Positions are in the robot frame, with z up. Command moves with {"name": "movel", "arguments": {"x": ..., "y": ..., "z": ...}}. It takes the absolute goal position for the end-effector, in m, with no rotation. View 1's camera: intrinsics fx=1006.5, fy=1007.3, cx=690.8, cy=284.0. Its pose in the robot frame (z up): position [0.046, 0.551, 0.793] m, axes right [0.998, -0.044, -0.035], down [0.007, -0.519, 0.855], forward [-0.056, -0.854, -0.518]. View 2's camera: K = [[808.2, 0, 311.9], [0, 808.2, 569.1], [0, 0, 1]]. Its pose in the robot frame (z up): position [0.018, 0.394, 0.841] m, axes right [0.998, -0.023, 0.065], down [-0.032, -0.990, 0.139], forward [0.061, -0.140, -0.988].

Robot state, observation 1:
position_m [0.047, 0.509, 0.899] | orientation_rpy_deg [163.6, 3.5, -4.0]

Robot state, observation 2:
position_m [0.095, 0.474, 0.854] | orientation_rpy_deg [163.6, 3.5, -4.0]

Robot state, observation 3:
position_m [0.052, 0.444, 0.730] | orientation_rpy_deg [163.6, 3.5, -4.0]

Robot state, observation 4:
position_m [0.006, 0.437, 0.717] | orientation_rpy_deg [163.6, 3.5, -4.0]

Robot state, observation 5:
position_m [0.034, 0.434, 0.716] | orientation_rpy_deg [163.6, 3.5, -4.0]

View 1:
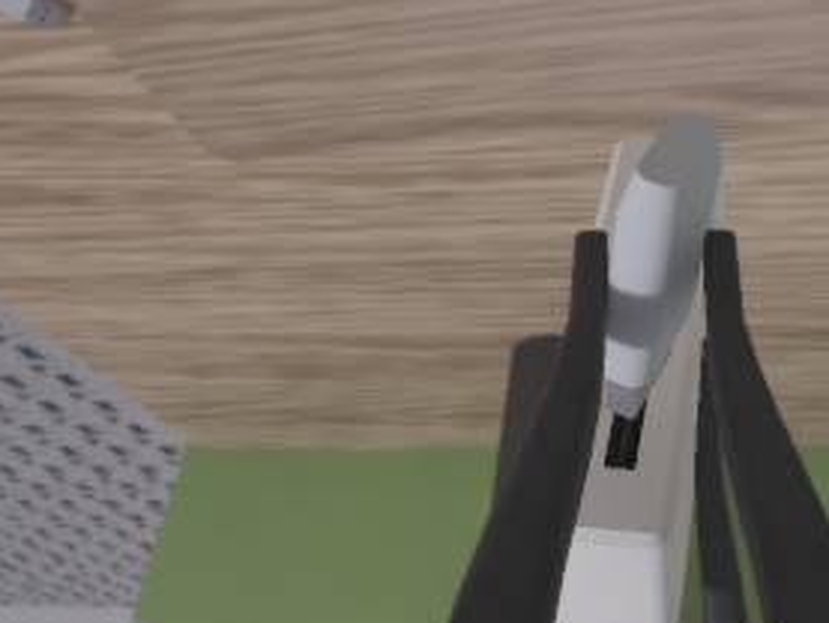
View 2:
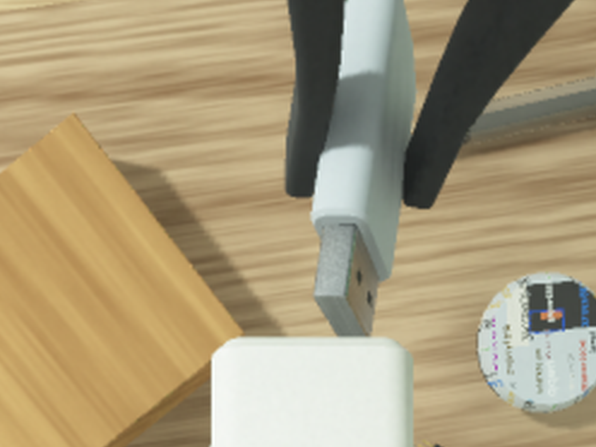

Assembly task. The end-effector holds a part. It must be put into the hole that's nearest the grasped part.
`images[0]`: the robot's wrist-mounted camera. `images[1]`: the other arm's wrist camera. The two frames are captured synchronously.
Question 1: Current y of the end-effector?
0.434
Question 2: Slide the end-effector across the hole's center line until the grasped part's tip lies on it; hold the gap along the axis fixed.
{"name": "movel", "arguments": {"x": 0.032, "y": 0.434, "z": 0.718}}
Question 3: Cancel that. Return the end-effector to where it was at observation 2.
{"name": "movel", "arguments": {"x": 0.095, "y": 0.474, "z": 0.854}}
